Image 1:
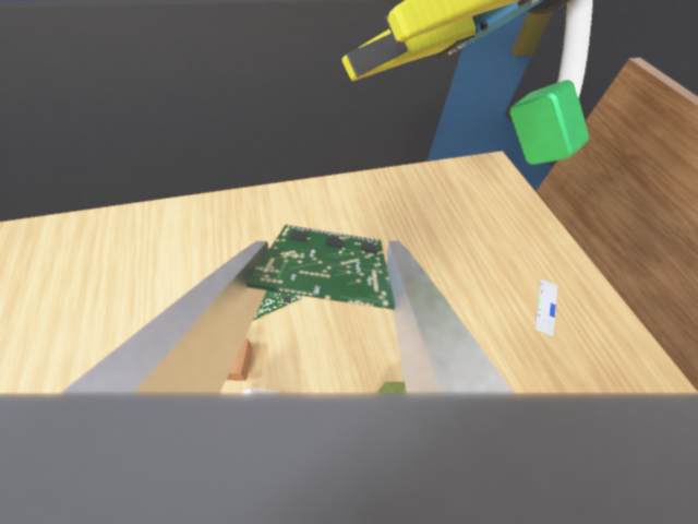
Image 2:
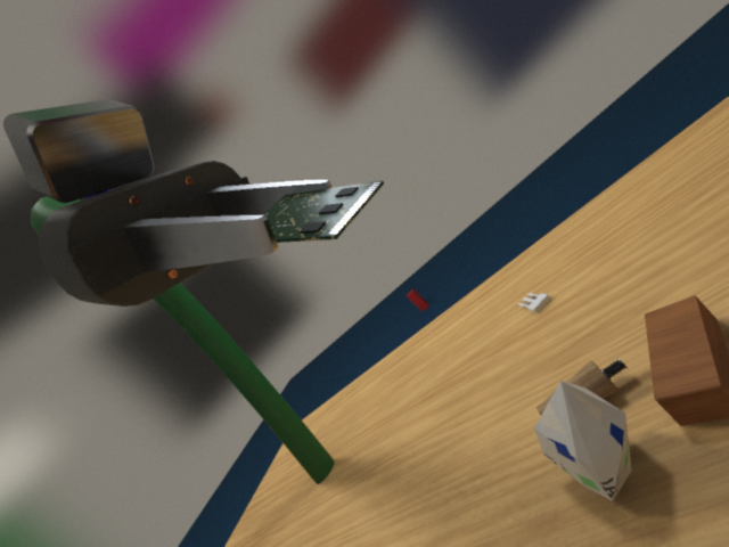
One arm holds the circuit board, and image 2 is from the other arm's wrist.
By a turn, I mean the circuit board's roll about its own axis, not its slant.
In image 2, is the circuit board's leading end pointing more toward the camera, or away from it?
Toward
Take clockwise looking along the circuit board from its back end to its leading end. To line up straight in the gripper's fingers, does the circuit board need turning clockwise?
No
